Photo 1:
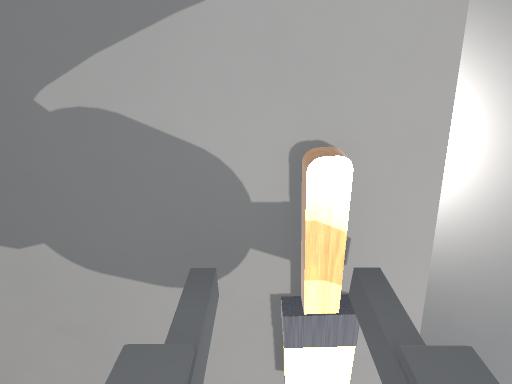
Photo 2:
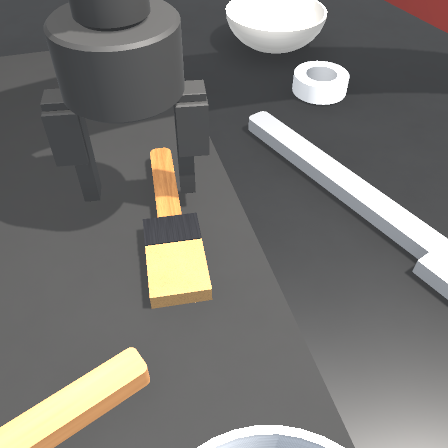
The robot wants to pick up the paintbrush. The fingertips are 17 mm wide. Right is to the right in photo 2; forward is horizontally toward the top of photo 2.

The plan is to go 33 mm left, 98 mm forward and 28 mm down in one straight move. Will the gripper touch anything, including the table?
Yes.
